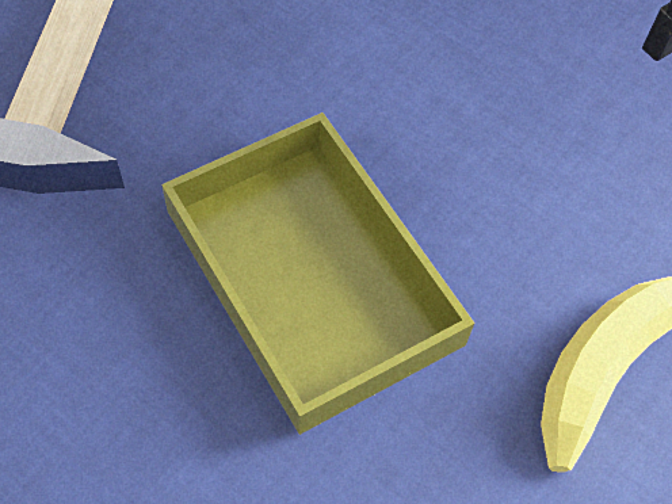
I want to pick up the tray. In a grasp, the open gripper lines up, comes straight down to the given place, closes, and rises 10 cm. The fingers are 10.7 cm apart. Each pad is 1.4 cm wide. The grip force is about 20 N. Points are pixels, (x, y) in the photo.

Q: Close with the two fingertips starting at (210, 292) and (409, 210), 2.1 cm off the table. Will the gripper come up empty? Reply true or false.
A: false
